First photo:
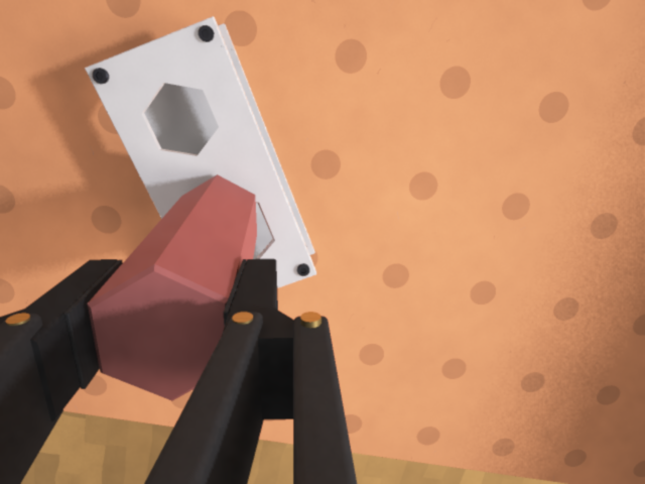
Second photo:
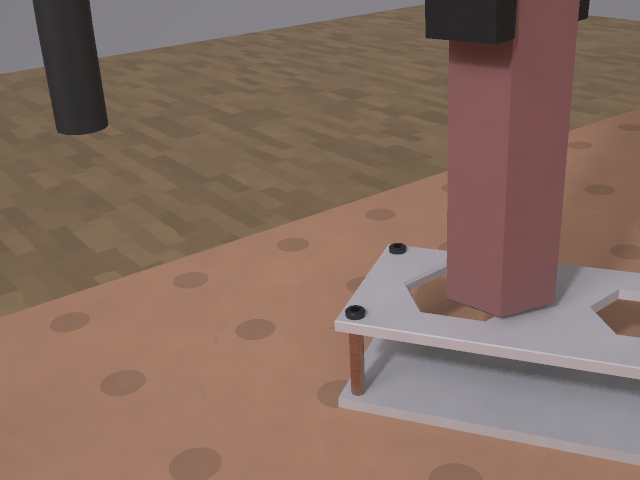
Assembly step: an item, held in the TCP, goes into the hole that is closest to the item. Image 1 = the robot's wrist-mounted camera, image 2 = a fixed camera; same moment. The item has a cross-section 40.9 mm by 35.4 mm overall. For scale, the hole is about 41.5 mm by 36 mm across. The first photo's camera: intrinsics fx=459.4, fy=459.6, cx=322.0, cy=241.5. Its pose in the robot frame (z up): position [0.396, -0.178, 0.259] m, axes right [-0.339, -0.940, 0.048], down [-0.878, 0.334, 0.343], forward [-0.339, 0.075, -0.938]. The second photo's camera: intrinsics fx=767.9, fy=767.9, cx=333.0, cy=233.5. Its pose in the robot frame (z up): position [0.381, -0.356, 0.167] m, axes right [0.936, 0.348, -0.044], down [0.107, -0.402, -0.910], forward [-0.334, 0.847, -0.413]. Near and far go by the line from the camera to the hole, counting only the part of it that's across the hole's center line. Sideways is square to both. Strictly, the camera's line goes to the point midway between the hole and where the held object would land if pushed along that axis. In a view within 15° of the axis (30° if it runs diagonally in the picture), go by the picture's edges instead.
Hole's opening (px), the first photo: [232, 234]
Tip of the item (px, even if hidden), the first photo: [220, 214]
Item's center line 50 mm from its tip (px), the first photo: [204, 249]
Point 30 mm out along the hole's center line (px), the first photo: [223, 256]
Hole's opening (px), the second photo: [463, 290]
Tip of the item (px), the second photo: [499, 287]
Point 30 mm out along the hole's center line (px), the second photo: [466, 211]
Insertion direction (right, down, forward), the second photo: [0.04, 0.91, 0.41]
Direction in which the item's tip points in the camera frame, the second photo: [0.06, 0.90, 0.44]
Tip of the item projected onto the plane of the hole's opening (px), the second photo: [499, 293]
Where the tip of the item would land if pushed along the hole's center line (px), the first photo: [221, 213]
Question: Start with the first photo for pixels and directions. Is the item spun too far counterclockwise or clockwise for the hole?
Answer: Clockwise
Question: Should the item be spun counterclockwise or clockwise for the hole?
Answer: Counterclockwise
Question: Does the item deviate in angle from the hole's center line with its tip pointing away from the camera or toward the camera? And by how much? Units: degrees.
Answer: Away, 1°
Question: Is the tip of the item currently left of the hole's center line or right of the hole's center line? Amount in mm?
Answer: Left, 9.5 mm
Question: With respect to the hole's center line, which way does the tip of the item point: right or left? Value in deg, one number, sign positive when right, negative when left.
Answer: -1
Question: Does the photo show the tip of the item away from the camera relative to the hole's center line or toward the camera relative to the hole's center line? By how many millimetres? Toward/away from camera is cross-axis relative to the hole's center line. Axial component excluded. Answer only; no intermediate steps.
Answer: Toward, 7.5 mm
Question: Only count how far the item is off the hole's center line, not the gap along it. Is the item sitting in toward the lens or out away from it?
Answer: in
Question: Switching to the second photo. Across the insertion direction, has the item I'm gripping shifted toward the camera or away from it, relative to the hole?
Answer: It has shifted toward the camera.
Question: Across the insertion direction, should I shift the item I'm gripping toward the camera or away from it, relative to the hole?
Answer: I should shift it away from the camera.
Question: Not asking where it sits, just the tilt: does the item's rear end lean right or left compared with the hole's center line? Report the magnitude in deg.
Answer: 0°
